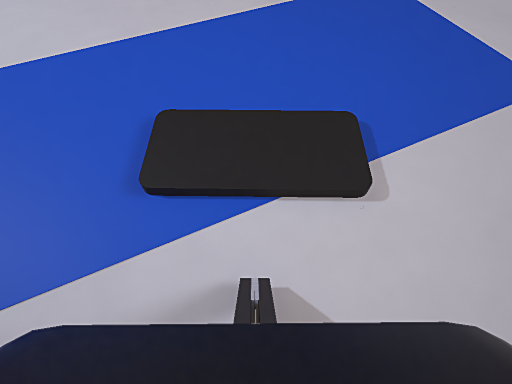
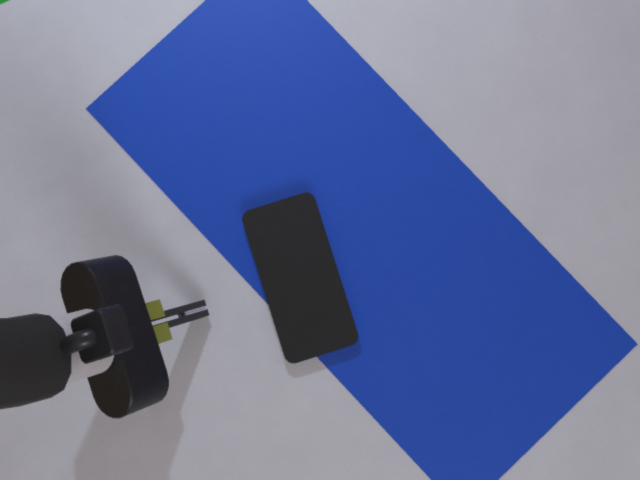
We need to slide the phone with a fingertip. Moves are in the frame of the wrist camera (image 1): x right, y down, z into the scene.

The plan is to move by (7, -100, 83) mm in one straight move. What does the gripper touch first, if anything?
The table

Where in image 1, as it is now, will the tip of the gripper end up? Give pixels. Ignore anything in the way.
(264, 135)

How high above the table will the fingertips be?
-11 mm

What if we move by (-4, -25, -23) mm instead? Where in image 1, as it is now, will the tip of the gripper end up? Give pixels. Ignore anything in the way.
(245, 251)
